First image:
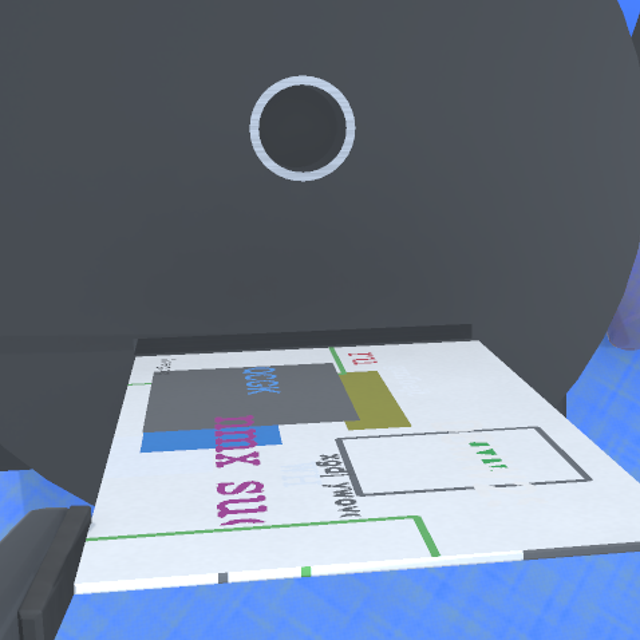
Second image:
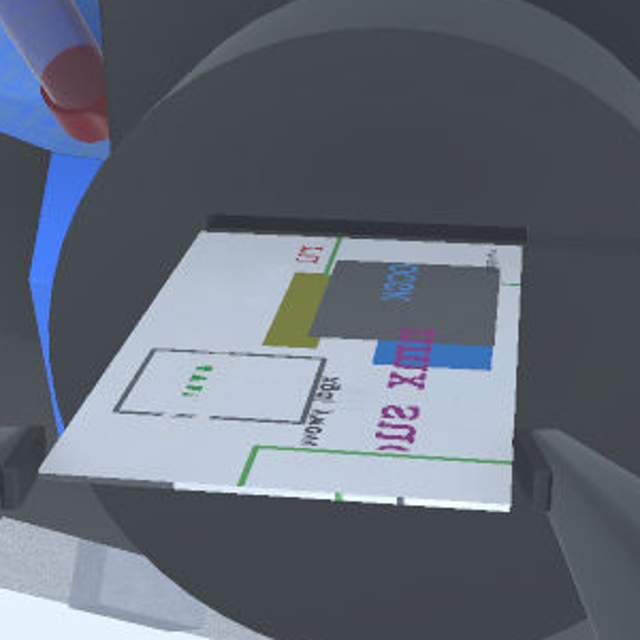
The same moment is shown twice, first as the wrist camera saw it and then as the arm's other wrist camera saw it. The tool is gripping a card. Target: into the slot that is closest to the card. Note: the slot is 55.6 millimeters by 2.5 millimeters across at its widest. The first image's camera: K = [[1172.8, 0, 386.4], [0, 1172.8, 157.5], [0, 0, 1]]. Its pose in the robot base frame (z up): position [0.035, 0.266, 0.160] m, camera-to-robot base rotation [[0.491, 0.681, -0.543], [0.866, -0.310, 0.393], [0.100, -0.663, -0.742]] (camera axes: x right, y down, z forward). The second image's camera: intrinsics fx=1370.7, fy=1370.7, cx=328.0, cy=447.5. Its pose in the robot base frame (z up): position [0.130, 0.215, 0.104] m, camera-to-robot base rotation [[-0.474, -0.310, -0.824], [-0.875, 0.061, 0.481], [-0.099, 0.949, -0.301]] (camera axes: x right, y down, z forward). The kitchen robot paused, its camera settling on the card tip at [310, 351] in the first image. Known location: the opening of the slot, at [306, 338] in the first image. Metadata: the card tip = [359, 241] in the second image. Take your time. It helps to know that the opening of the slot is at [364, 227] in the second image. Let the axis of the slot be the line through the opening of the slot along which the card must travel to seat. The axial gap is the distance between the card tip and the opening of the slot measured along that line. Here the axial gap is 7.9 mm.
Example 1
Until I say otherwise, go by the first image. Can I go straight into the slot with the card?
Yes. It's lined up and straight, so slide it straight in.
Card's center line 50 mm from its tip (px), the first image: [349, 443]
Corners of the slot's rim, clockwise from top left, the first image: [133, 339], [472, 323], [472, 338], [133, 354]
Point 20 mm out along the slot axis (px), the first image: [318, 366]
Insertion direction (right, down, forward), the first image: [-0.15, -0.05, 0.99]
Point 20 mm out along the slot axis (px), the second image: [350, 268]
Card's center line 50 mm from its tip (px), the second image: [315, 362]
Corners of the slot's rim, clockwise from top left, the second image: [206, 214], [527, 227], [526, 242], [206, 227]
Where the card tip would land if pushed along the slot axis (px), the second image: [364, 226]
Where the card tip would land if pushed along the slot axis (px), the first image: [306, 340]
